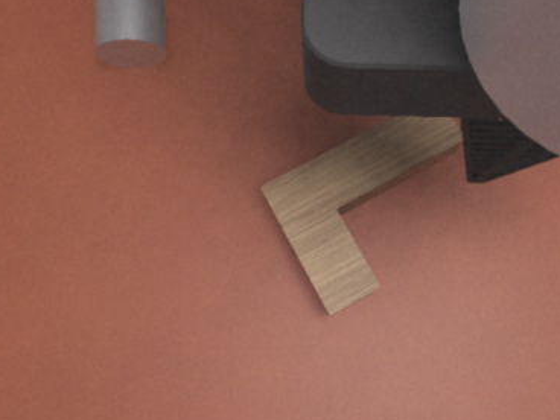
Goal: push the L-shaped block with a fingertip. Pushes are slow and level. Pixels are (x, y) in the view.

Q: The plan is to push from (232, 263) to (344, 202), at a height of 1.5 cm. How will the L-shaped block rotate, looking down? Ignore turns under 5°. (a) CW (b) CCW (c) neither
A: c
